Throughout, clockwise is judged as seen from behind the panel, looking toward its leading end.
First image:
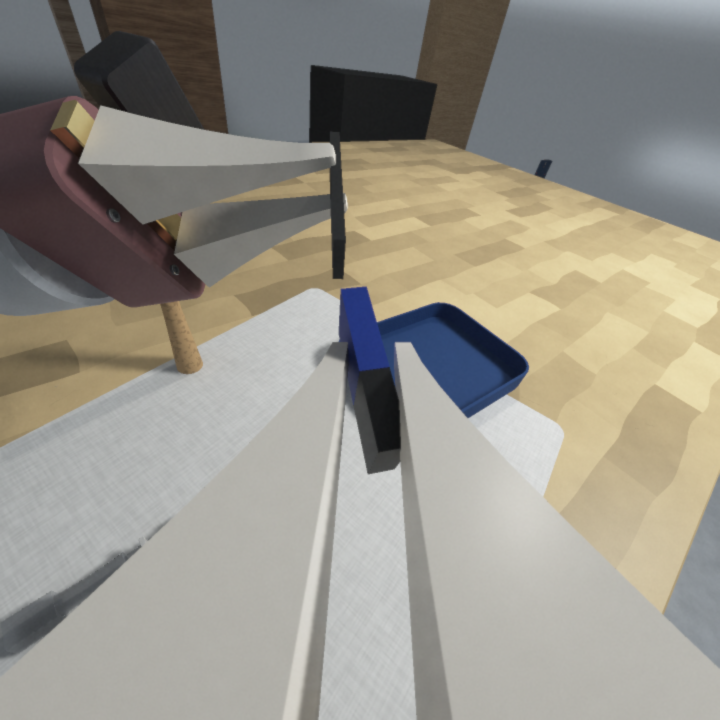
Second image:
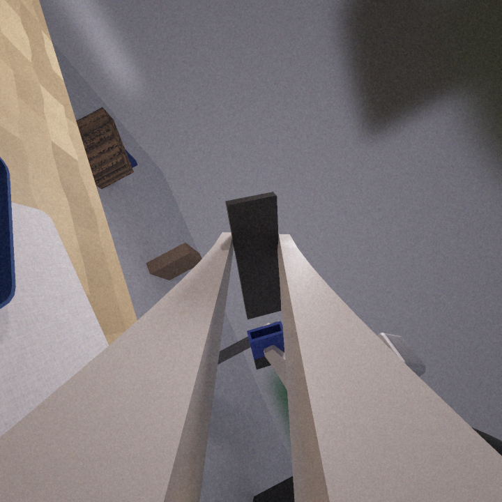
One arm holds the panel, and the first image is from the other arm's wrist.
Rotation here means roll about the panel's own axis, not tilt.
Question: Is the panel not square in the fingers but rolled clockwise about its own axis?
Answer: no
